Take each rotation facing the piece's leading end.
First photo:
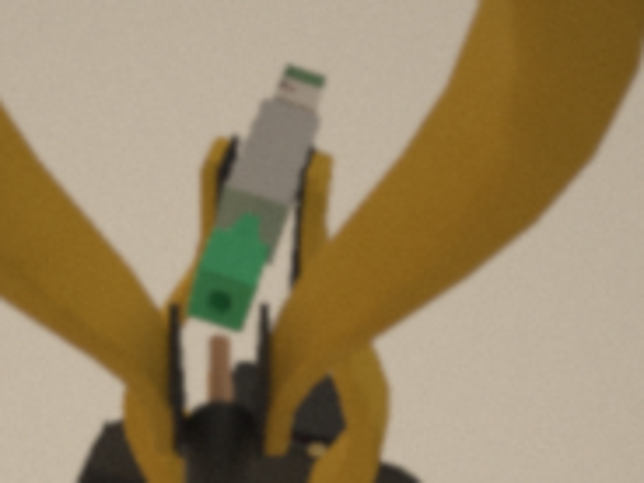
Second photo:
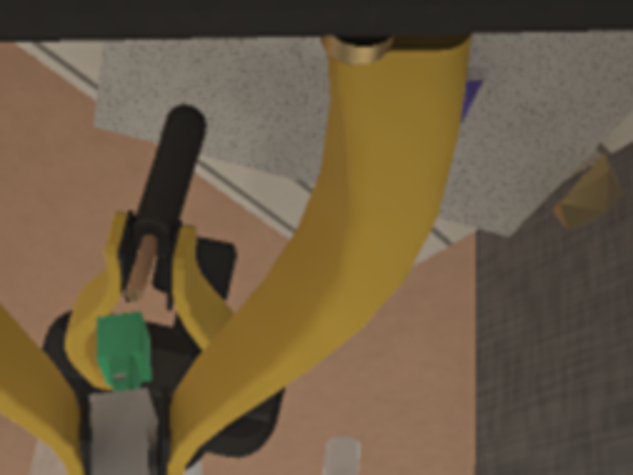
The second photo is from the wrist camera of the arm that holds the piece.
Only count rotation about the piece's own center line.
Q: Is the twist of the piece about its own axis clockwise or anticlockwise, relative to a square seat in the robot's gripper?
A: Clockwise
